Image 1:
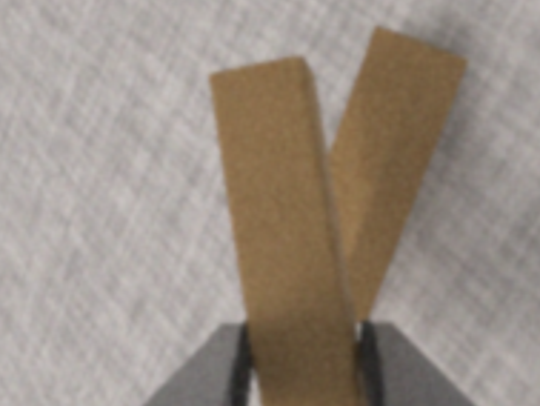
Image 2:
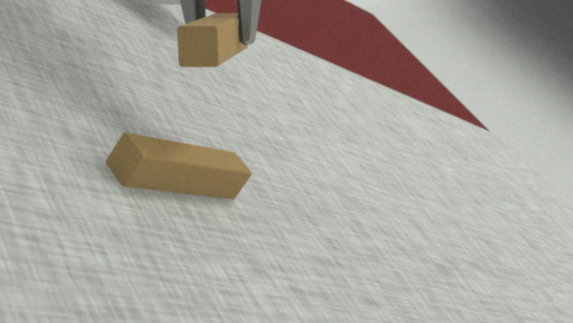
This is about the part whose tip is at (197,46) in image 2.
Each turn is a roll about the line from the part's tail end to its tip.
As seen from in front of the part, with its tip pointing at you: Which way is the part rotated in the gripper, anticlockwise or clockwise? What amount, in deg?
8 degrees clockwise
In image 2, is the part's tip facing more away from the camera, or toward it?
Toward
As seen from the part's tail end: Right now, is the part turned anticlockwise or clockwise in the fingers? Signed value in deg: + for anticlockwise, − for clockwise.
8
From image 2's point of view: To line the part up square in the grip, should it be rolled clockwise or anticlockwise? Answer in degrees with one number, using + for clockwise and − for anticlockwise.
-8
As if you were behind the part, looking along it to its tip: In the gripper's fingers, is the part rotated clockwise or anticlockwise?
Anticlockwise
